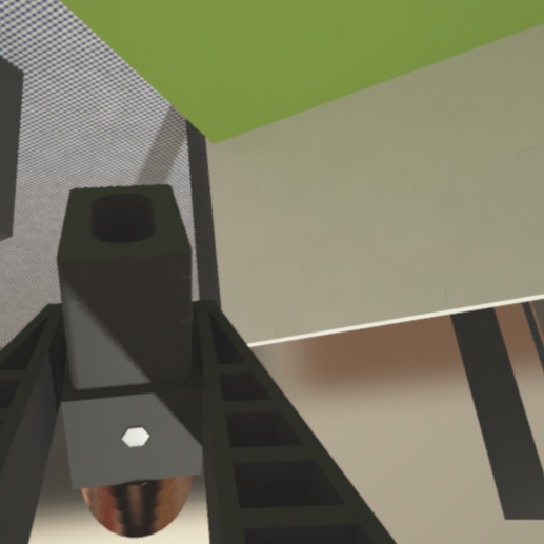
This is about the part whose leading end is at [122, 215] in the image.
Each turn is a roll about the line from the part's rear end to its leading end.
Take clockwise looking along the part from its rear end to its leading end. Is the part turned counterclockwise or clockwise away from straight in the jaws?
clockwise

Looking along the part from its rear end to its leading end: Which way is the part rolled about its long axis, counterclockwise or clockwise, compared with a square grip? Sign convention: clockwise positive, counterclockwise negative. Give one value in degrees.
6

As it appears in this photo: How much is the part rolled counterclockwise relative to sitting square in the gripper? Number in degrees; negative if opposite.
6

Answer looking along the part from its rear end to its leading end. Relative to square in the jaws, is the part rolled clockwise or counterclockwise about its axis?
clockwise
